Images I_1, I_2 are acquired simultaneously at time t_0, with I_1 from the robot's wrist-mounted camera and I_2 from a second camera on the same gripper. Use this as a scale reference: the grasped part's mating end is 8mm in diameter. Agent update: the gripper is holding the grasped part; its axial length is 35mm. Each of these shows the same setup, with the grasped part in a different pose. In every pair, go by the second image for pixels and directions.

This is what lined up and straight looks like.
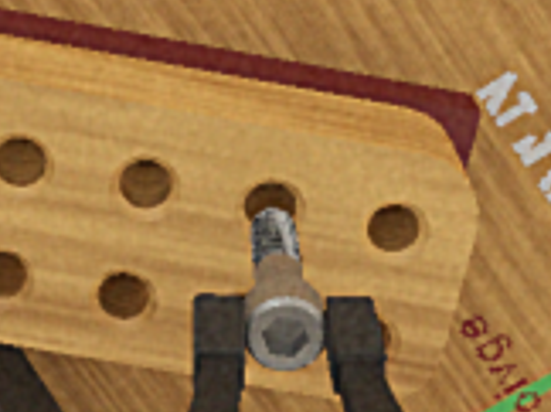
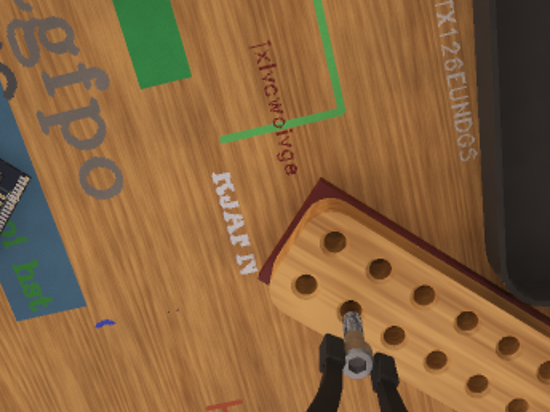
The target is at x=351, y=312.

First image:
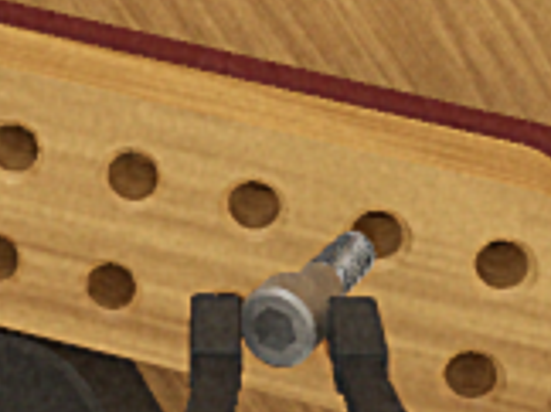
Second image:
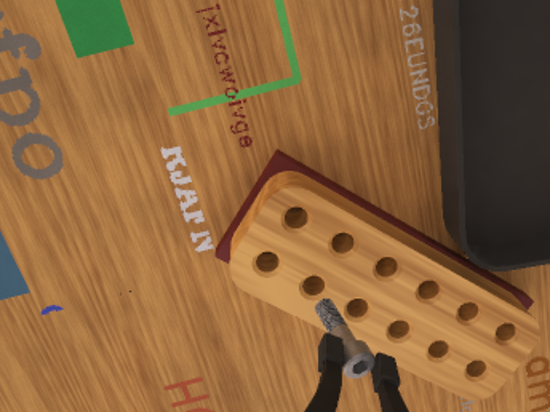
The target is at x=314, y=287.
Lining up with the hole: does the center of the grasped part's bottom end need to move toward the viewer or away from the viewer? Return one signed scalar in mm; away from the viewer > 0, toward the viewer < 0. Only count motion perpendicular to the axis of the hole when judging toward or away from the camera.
-4

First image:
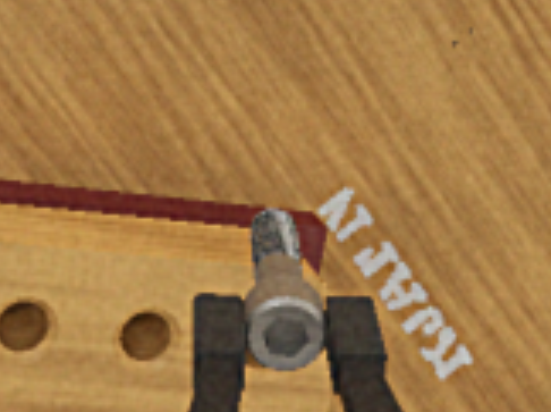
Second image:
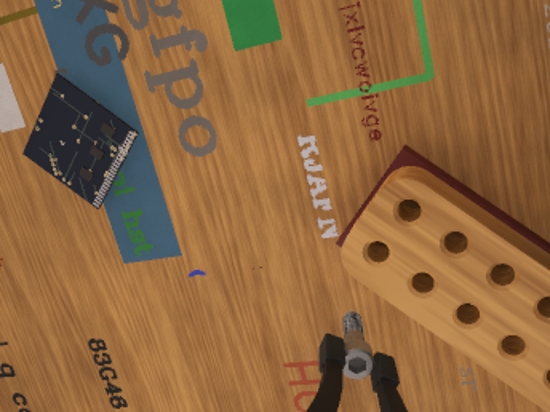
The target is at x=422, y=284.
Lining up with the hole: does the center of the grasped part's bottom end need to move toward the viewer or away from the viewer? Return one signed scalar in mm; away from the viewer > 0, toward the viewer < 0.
-20

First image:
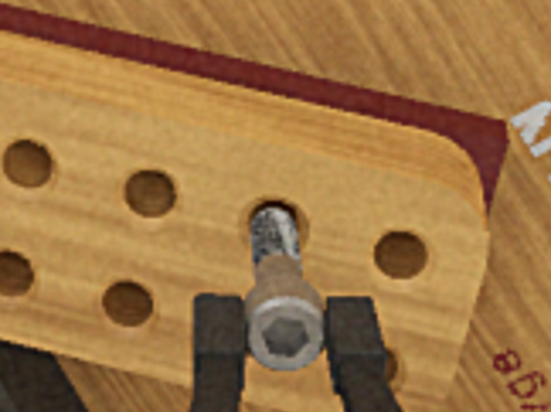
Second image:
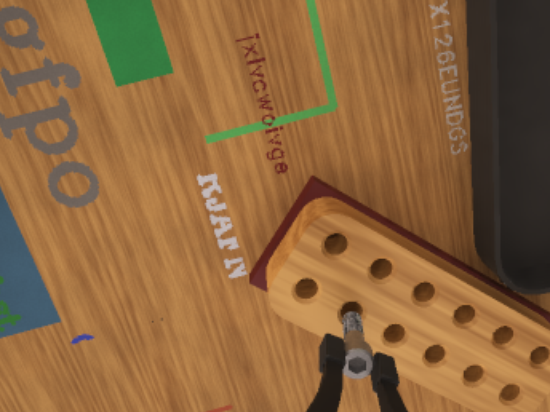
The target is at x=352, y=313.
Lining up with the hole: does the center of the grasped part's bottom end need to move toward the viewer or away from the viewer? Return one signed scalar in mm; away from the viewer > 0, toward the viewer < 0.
-1
